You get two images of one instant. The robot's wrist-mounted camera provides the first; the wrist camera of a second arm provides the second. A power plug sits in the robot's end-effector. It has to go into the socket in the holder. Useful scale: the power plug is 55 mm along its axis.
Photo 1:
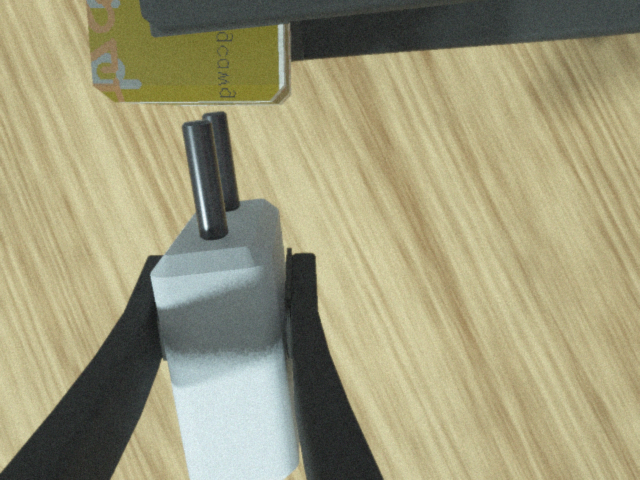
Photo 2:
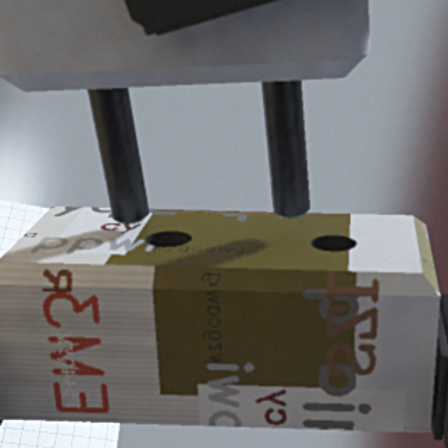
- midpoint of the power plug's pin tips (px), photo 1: [205, 116]
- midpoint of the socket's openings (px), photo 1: [222, 103]
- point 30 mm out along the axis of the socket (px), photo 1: [229, 296]
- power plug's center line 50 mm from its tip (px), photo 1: [249, 398]
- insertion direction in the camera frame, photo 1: [-0.01, -0.98, -0.20]
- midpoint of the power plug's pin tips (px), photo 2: [211, 215]
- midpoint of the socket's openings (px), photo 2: [250, 241]
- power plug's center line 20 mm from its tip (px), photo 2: [188, 43]
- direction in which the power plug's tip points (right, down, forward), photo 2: [0.05, 0.87, 0.50]
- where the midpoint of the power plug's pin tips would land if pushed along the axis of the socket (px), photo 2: [212, 229]
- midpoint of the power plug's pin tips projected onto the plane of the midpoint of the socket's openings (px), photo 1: [205, 104]

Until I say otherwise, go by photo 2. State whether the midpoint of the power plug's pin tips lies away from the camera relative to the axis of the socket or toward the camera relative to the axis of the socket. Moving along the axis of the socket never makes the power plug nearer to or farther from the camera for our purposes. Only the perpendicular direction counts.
away

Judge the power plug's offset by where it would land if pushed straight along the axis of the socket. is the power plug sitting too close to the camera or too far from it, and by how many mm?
too far from the camera, 4.0 mm

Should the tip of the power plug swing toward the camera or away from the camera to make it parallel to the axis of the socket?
toward

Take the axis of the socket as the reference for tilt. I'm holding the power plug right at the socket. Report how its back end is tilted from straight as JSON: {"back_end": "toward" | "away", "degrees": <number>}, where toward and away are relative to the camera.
{"back_end": "toward", "degrees": 5.3}

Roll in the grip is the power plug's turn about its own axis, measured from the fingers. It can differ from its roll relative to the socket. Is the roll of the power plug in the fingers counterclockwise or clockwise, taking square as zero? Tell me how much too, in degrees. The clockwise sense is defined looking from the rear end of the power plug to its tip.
clockwise, 0.2°

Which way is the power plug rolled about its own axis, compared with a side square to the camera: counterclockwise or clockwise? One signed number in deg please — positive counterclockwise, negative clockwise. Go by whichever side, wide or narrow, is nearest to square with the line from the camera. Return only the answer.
-11.7

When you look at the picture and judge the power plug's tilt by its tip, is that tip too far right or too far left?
The tip is too far right.

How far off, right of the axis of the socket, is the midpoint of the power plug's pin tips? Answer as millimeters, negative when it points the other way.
-4.5

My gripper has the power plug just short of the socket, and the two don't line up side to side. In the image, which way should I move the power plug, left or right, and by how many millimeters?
Right, 4.5 mm
